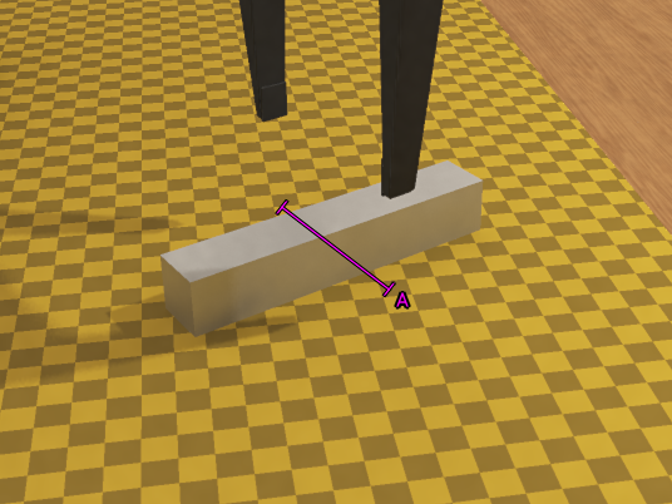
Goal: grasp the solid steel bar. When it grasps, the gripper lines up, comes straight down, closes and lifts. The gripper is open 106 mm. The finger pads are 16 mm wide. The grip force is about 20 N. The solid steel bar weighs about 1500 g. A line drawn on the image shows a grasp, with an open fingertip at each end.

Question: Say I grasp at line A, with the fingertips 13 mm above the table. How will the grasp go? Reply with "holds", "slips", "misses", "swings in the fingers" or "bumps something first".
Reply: holds
